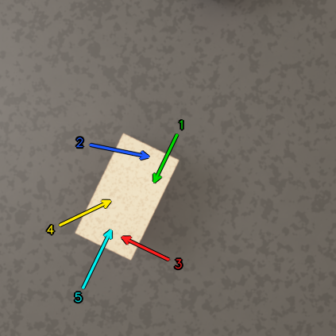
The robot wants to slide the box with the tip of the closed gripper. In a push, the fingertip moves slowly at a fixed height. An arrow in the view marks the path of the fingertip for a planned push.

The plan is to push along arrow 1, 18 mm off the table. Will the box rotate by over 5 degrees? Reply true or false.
true
